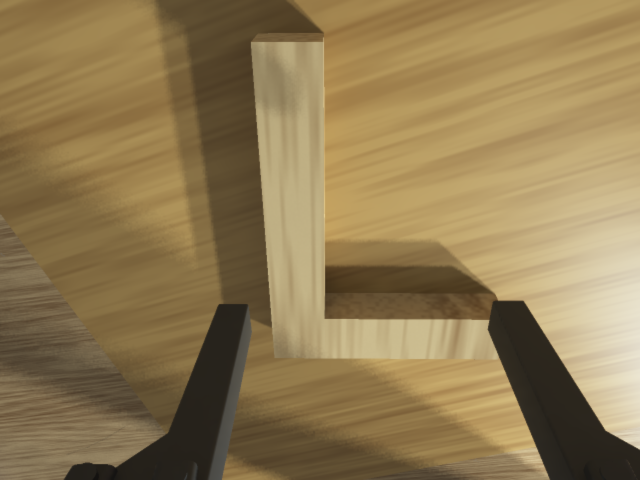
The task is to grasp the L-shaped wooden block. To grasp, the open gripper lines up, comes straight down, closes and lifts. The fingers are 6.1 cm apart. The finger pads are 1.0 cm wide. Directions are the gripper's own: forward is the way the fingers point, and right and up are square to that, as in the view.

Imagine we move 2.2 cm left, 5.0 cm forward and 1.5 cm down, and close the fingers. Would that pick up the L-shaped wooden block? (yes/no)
yes

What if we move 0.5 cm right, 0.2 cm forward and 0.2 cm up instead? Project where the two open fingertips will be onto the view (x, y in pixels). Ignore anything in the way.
(269, 306) and (508, 304)

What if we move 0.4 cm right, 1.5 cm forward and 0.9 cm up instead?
(268, 257) and (494, 254)
